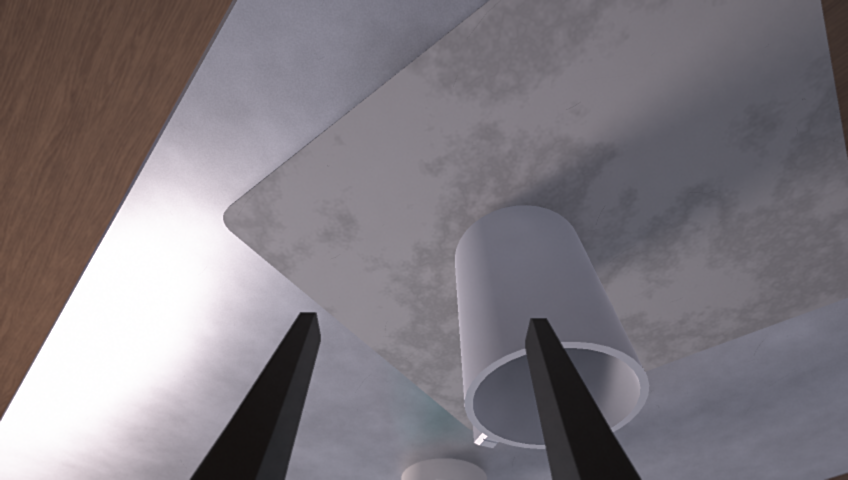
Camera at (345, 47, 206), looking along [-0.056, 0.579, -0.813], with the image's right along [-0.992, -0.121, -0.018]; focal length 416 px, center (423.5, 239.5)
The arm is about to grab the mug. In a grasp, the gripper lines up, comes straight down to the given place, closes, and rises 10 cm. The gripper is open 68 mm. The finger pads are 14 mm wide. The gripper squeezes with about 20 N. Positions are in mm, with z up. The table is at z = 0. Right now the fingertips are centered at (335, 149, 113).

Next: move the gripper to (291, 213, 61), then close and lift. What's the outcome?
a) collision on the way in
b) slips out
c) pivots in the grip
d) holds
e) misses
d

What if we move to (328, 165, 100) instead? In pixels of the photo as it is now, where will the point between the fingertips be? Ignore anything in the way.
(437, 332)

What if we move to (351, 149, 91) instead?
(381, 278)

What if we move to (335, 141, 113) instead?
(426, 309)

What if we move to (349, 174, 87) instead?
(381, 318)

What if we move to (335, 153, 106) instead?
(422, 319)

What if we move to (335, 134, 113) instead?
(428, 294)

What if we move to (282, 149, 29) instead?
(530, 211)
